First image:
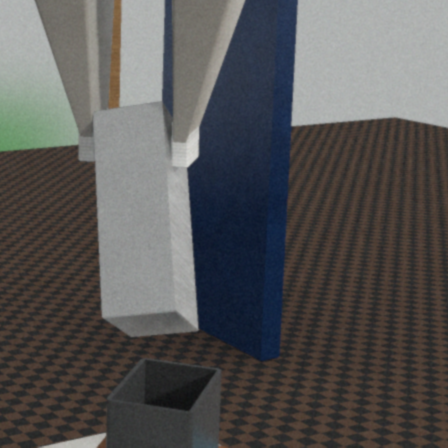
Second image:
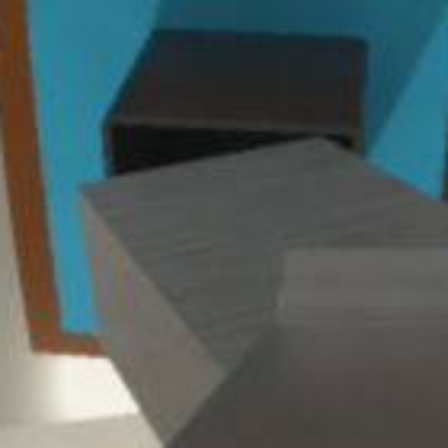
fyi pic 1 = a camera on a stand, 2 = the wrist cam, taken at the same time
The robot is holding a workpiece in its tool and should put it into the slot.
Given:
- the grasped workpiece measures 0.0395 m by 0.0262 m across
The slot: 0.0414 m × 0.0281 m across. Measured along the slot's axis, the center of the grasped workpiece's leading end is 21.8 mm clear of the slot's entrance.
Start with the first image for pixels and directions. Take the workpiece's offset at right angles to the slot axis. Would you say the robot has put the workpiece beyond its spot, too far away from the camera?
Yes

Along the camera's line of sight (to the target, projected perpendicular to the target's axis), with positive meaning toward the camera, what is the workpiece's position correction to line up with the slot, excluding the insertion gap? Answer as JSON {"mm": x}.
{"mm": 1.4}

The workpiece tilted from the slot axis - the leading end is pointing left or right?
Right

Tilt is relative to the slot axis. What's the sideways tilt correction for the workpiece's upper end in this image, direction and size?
Right, 5°

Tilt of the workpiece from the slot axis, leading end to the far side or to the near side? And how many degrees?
30° to the near side

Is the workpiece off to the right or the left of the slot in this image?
The left

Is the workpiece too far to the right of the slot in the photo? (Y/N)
N

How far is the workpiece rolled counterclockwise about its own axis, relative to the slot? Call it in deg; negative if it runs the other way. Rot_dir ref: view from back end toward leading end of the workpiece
4

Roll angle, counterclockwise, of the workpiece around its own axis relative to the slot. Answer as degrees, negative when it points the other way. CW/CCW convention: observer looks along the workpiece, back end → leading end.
4
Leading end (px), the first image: (151, 324)
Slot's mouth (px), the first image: (166, 384)
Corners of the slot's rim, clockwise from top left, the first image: (145, 359), (217, 369), (189, 411), (111, 399)
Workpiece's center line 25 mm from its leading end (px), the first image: (148, 257)
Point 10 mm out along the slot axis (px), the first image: (166, 357)
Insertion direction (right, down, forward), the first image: [-0.01, 0.98, 0.21]
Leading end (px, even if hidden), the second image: (210, 240)
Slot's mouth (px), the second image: (231, 201)
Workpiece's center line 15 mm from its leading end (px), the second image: (244, 272)
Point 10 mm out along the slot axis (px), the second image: (223, 232)
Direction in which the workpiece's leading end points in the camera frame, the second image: [-0.48, -0.21, 0.85]
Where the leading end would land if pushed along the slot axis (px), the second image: (229, 171)
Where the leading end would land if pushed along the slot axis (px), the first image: (150, 381)
